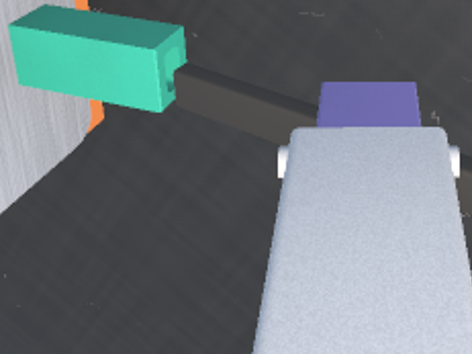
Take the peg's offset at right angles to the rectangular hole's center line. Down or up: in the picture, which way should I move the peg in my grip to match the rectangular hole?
up

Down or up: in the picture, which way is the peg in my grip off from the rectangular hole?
down

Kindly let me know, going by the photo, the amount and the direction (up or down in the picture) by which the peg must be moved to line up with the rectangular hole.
Up, 3 mm

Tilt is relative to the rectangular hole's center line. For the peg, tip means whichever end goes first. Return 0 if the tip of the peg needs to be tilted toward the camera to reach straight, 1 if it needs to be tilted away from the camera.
0

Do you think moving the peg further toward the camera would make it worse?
Yes

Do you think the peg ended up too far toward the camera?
Yes

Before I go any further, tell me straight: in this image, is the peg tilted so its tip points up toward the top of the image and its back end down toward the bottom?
Yes
